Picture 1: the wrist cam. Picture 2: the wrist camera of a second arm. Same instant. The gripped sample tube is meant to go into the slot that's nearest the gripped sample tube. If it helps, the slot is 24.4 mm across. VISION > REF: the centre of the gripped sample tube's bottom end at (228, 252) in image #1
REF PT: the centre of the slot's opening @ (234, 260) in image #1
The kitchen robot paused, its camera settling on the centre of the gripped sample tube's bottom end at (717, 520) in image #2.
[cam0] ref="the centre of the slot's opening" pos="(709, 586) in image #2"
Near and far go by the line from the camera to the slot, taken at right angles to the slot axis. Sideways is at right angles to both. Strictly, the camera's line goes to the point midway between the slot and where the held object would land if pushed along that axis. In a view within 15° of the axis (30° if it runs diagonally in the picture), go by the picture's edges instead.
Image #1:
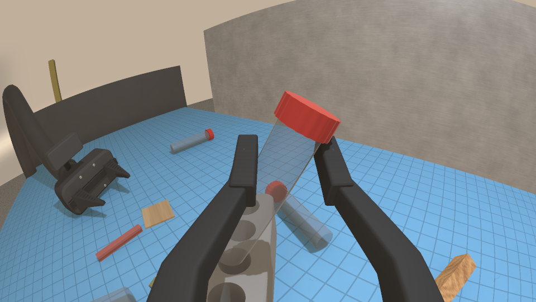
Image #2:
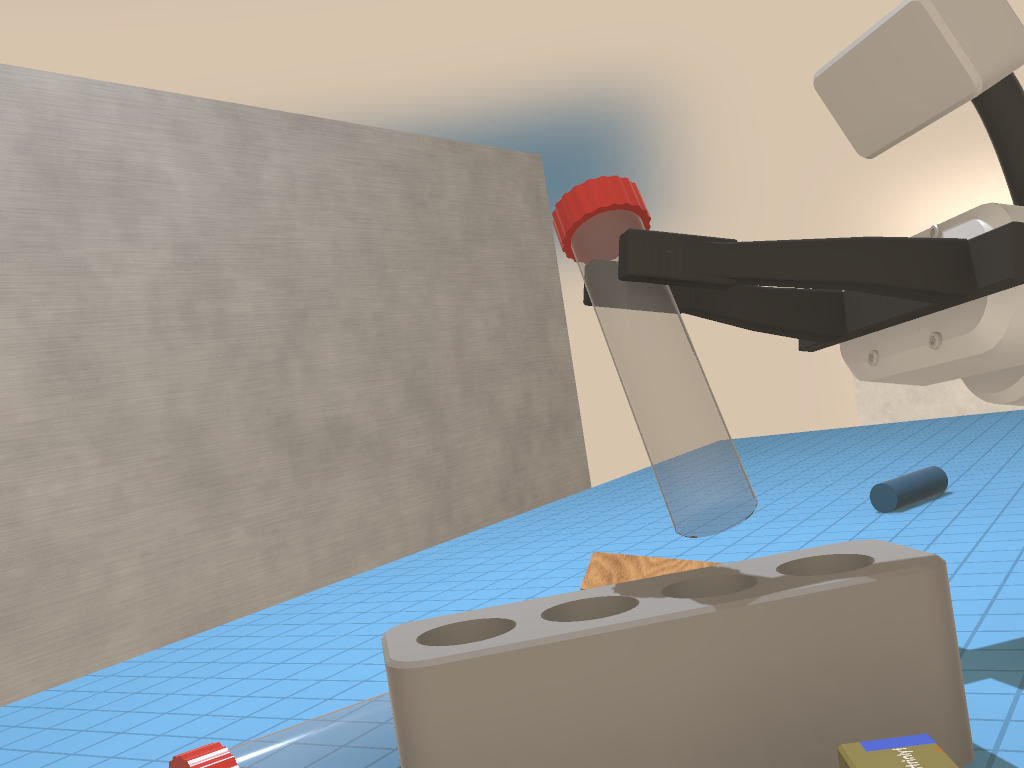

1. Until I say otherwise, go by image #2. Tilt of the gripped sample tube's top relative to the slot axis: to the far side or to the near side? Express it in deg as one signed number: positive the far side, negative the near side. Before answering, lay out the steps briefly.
If it were straight, the gripped sample tube would be seen about 81° from end-on
It's seen about 109° from end-on
Its top leans 109 - 81 = 28° to the far side, so its tip points to the near side
Answer: 28

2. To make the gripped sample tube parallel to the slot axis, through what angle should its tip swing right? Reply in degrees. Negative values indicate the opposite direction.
-12
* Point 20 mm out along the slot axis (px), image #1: (228, 243)
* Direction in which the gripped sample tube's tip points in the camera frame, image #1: [-0.43, 0.83, 0.36]
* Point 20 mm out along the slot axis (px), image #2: (697, 506)
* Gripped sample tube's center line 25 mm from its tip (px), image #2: (684, 434)
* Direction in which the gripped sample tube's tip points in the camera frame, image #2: [0.26, 0.83, -0.49]
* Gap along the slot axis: 15.8 mm
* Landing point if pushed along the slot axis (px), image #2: (727, 582)
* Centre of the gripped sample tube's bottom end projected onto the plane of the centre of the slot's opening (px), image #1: (233, 265)

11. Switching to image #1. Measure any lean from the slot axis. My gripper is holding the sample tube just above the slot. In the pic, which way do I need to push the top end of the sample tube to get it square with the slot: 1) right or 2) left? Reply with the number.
2

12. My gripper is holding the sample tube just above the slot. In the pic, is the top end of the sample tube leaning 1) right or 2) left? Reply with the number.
1

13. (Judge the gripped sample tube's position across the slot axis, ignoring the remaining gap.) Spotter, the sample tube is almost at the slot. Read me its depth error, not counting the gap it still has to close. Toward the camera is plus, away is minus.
+4.2 mm

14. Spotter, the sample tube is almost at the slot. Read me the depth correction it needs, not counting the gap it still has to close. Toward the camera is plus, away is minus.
-4.2 mm
